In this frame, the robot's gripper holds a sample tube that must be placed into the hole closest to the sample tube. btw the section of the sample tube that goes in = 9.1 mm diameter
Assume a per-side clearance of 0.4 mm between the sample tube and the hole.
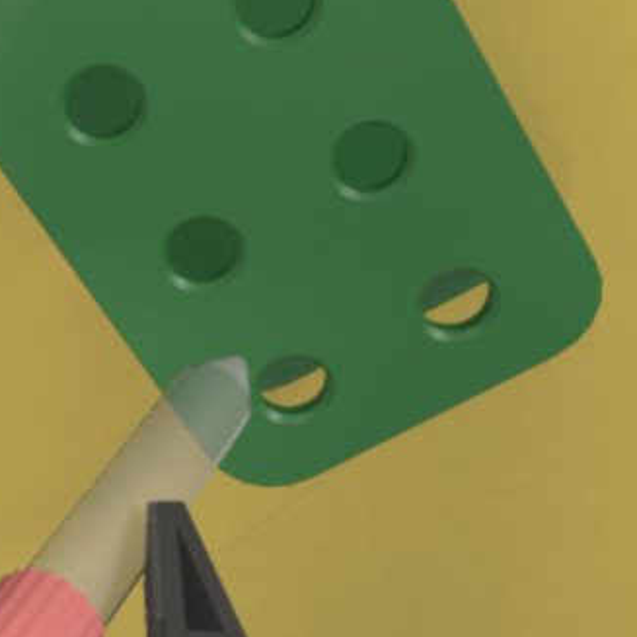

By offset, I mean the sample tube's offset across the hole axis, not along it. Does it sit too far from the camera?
No.
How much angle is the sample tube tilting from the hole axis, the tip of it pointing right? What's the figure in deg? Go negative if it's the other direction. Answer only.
26
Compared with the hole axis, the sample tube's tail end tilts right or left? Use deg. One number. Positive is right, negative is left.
-26
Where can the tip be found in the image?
(237, 364)
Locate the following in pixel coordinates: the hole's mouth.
(202, 254)
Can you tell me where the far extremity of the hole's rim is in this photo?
(208, 285)
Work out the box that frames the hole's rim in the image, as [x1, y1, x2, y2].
[166, 222, 238, 286]
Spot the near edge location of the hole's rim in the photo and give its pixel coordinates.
(196, 223)
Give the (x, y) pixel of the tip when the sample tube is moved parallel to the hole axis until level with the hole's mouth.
(209, 222)
